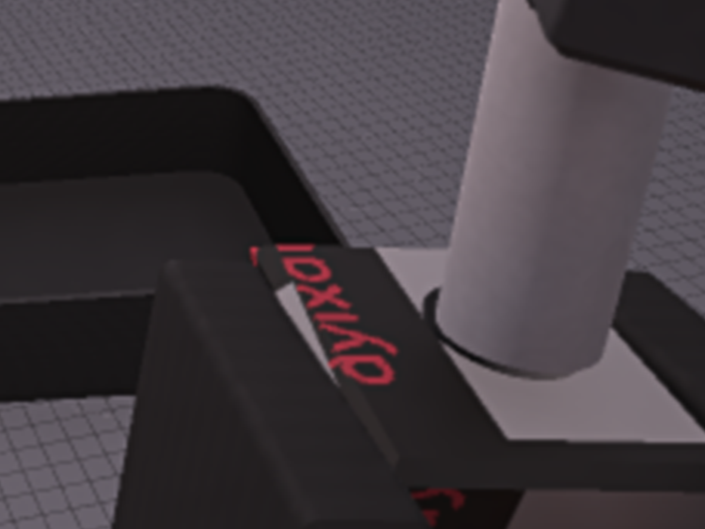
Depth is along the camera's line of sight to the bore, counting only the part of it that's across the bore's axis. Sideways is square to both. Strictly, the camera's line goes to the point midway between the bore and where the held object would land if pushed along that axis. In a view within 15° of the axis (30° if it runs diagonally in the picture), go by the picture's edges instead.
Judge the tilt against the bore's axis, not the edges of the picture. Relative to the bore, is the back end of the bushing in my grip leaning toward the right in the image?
No
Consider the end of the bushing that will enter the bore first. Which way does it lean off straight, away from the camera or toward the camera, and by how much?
Toward the camera, 4°
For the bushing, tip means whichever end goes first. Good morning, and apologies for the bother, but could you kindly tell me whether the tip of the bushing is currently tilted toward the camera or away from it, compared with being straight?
Toward
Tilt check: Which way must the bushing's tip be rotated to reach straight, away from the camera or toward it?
The tip must be rotated 4° away from the camera.
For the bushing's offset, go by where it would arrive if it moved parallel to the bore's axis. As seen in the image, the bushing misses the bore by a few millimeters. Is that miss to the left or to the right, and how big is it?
To the right, 0.8 mm
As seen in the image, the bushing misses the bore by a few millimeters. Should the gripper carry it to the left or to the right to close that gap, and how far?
To the left, 0.8 mm
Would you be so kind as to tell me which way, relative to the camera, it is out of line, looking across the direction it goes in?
Toward the camera
